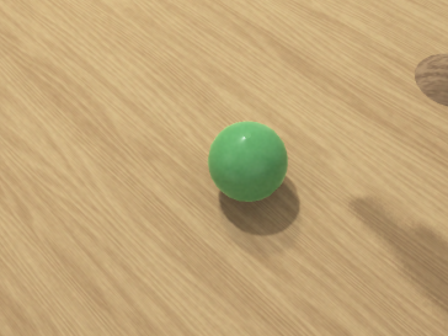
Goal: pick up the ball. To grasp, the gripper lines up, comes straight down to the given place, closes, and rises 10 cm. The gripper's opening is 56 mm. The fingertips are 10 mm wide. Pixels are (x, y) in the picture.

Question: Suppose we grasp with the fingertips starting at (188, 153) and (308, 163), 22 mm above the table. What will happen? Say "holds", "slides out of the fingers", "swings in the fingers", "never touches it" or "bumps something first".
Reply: holds
